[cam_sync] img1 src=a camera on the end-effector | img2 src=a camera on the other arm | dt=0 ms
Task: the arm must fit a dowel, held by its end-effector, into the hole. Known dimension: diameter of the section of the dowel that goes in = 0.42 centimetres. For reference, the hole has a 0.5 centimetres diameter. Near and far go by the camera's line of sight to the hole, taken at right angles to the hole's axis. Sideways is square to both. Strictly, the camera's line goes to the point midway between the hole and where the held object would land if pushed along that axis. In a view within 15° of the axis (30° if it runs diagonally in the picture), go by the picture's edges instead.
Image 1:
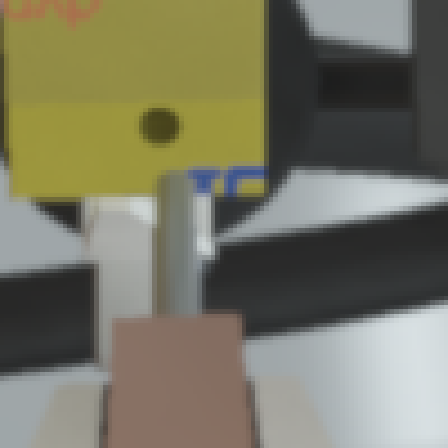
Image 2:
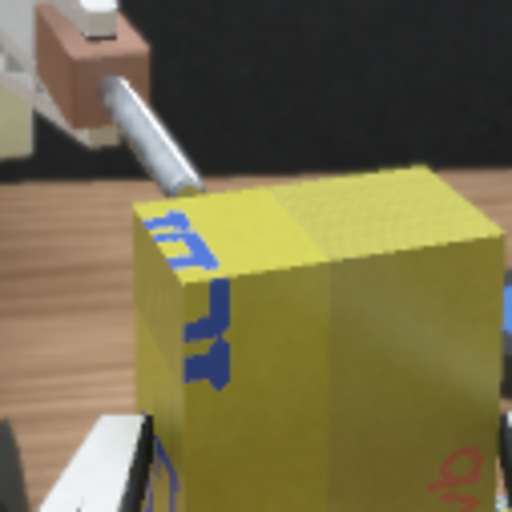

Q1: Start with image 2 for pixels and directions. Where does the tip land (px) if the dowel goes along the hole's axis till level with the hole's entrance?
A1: [259, 293]
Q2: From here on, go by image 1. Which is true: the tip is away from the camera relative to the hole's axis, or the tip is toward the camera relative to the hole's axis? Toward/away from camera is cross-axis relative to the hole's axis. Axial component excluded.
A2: toward
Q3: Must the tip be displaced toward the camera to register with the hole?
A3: no
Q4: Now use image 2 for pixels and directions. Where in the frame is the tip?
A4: [189, 198]
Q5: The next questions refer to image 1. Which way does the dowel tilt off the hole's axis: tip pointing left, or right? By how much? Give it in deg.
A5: left, 1 degree
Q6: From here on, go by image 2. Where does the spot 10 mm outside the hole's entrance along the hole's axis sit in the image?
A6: [202, 275]
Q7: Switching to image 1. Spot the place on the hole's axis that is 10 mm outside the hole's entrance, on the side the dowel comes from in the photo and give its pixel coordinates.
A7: [157, 157]
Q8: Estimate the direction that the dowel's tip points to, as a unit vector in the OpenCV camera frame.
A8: [-0.06, -0.24, 0.97]
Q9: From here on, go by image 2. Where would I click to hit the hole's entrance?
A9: [231, 318]
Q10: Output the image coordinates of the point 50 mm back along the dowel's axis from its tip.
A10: [92, 64]
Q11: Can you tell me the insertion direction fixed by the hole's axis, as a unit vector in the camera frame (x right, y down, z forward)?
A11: [0.40, 0.20, -0.90]
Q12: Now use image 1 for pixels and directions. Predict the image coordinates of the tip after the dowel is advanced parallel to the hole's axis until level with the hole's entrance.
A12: [176, 104]
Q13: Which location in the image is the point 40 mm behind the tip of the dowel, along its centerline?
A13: [178, 381]
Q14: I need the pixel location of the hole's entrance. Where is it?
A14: [159, 126]
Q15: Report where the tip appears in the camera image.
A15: [173, 186]
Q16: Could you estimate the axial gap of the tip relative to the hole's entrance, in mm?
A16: 25.2 mm
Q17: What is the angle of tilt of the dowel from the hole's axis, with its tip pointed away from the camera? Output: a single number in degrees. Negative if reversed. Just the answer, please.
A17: 0
